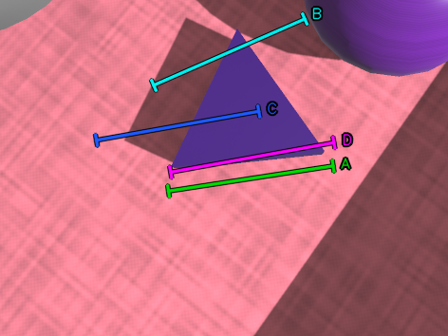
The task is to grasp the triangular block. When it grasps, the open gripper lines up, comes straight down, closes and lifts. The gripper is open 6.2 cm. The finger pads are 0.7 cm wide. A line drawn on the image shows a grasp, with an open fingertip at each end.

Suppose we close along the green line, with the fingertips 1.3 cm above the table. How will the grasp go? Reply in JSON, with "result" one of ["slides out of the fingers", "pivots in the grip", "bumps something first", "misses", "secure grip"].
{"result": "misses"}
